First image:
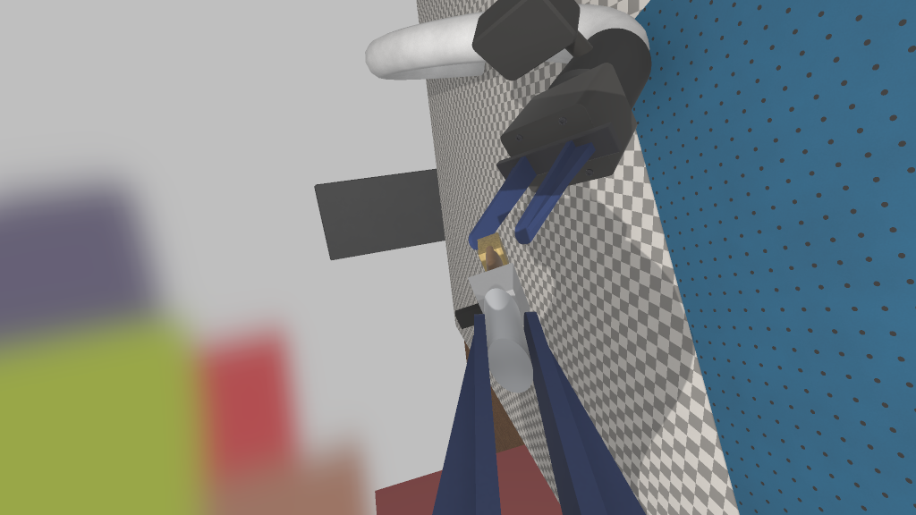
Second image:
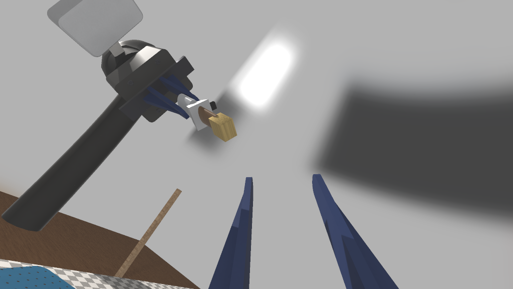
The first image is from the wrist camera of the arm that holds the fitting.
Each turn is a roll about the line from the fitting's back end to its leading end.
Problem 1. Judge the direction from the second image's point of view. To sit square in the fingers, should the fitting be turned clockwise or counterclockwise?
counterclockwise

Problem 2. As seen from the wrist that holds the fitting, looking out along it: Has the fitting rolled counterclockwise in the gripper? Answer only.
yes

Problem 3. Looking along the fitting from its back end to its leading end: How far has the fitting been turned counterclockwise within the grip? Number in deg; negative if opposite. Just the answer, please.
18
